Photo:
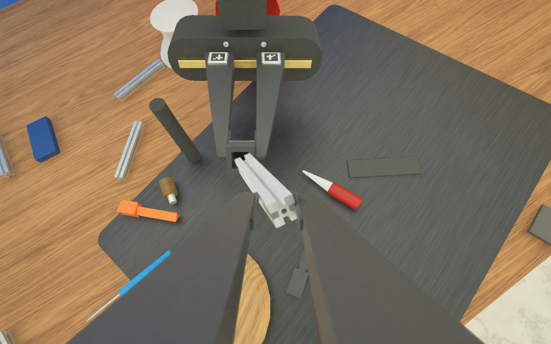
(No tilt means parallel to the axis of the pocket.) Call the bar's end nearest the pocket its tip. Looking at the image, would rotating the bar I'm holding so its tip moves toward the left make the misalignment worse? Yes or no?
Yes
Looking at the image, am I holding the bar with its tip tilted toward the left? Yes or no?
Yes
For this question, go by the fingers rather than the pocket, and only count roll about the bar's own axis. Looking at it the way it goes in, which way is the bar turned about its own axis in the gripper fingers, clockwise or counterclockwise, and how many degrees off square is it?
20° counterclockwise
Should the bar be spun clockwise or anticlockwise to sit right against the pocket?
clockwise
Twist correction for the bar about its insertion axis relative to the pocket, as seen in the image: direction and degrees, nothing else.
clockwise 20°
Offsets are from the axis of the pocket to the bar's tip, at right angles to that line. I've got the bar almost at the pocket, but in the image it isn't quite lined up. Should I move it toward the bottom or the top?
bottom
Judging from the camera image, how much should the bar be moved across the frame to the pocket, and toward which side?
4 mm toward the left
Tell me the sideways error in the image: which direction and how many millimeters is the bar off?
Right, 4 mm
